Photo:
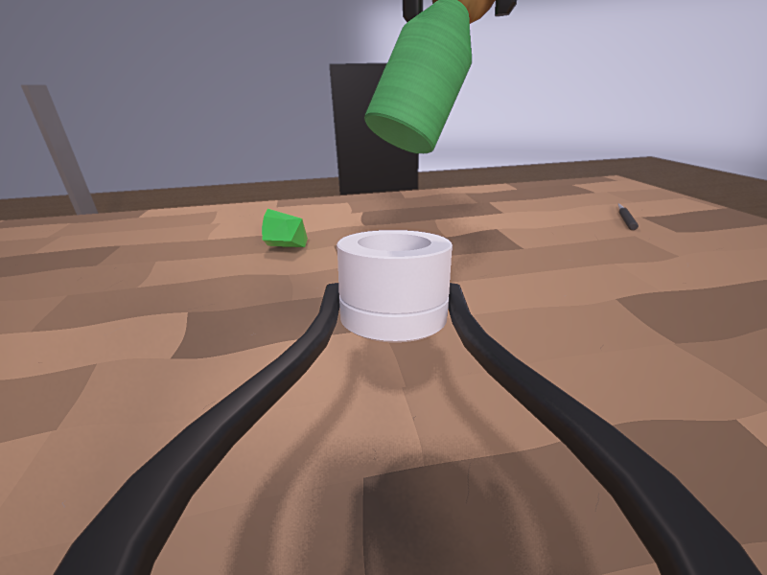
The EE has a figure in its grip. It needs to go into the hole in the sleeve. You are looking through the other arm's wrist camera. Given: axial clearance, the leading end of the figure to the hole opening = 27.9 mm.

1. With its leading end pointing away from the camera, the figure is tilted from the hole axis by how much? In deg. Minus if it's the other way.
-17
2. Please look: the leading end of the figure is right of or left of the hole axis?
right
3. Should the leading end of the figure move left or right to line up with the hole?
left
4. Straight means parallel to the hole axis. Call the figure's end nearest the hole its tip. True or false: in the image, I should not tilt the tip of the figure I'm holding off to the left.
True
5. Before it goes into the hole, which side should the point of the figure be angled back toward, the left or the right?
It should be angled back toward the right.
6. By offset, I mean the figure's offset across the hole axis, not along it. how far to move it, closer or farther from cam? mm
closer, 4.7 mm
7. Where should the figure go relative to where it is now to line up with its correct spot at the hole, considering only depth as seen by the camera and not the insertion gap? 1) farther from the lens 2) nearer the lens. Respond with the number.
2
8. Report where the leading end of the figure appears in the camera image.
(398, 135)
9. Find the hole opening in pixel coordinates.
(394, 241)
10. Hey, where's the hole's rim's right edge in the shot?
(431, 241)
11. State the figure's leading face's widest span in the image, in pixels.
73
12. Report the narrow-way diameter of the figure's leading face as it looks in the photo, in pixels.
23
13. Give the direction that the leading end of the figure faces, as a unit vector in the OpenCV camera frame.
[-0.40, 0.91, 0.07]
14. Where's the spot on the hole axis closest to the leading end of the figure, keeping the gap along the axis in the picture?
(395, 135)
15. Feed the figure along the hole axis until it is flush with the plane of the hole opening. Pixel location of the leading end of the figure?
(397, 237)
